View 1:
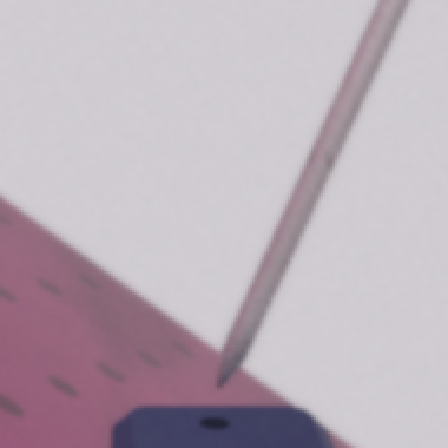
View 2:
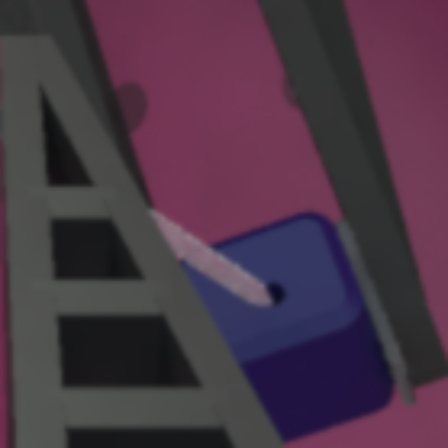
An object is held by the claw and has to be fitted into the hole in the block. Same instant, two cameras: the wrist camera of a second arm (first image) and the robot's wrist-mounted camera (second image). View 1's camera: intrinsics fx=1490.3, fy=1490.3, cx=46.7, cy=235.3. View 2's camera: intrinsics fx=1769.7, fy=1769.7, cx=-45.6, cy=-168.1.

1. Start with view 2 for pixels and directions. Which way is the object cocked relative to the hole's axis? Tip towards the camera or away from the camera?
Towards
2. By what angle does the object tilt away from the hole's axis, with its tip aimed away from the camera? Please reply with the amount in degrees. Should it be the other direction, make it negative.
-7.6
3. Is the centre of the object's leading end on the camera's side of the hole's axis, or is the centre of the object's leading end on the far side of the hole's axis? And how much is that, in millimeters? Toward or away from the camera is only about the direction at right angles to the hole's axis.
Camera's side, 1.8 mm
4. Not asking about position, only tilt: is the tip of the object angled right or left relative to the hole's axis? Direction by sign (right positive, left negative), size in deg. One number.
18.7
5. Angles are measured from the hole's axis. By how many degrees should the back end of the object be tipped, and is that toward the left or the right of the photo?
18.7°, toward the right.
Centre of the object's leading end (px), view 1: x=218, y=388
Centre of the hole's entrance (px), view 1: x=214, y=423
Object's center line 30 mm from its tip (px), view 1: x=368, y=56
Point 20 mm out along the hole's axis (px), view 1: x=223, y=187
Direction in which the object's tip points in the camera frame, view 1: [-0.33, 0.86, 0.38]
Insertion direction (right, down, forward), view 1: [0.00, 0.95, 0.31]
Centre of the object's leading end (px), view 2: x=271, y=303
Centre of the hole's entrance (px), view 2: x=273, y=294
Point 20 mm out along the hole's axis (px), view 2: x=234, y=209
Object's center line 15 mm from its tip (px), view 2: x=189, y=249
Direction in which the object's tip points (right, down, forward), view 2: [0.62, 0.50, 0.60]
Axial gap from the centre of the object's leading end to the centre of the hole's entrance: 2.3 mm
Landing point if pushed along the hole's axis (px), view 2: x=275, y=312
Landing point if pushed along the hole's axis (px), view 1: x=217, y=413
